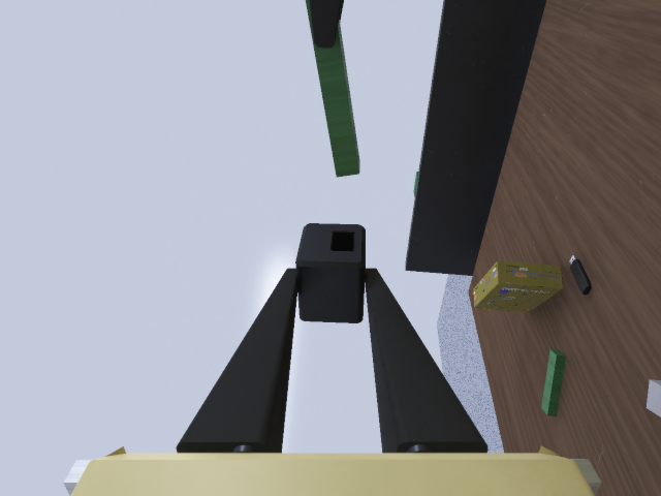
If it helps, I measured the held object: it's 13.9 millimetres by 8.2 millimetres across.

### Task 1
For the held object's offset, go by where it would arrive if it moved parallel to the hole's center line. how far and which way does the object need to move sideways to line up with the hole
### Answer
1.8 mm left
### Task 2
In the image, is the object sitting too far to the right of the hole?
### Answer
Yes
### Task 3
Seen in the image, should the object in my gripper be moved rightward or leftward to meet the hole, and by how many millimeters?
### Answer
Leftward, 1.8 mm
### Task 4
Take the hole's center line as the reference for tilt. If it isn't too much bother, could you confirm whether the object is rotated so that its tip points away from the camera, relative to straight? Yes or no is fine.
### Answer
No
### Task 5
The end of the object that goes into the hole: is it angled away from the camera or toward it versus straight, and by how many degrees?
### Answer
Toward the camera, 5°
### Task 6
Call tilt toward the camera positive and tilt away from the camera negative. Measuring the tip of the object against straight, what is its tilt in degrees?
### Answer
+5°
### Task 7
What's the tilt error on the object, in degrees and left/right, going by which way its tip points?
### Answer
10° right
